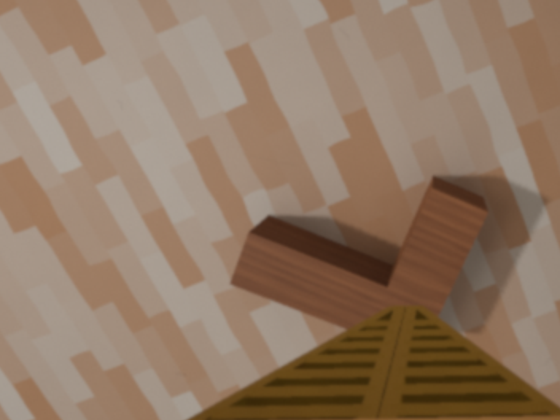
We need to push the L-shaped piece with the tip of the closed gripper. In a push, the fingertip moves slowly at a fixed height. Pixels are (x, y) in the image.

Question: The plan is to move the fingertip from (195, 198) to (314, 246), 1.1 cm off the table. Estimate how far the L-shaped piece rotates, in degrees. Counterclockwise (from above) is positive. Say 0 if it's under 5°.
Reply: 0
